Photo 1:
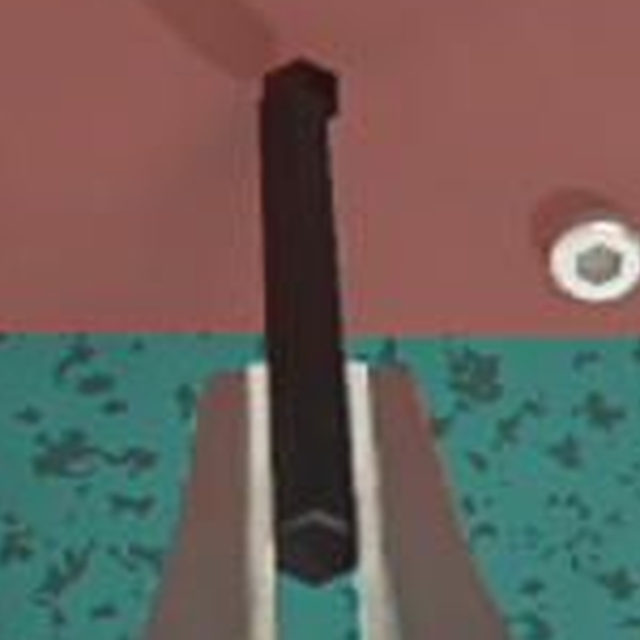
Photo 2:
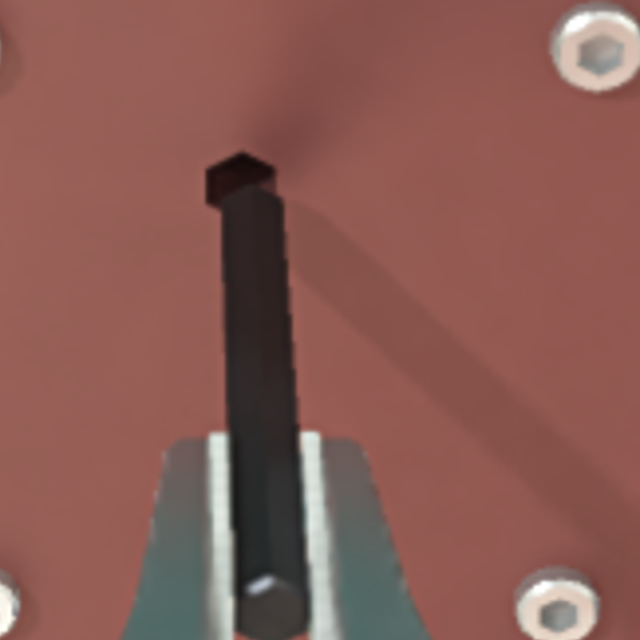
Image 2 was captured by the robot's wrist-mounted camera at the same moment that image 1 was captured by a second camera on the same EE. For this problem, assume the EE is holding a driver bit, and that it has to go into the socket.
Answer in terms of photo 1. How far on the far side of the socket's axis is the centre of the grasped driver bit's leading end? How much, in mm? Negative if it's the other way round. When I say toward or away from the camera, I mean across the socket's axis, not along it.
-0.3
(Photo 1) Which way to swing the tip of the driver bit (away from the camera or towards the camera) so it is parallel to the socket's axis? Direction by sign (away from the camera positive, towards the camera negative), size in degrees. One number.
1
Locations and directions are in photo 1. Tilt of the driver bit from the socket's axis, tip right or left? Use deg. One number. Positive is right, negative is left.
0
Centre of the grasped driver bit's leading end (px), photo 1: (291, 113)
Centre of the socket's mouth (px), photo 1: (300, 95)
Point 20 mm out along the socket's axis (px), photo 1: (314, 330)
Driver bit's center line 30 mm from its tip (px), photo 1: (312, 514)
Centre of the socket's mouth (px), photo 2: (241, 186)
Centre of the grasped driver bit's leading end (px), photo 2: (251, 211)
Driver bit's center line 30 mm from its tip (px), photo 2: (269, 580)
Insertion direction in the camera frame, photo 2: [0.02, -0.39, 0.92]
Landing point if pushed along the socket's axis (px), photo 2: (250, 189)
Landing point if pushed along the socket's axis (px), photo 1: (290, 91)
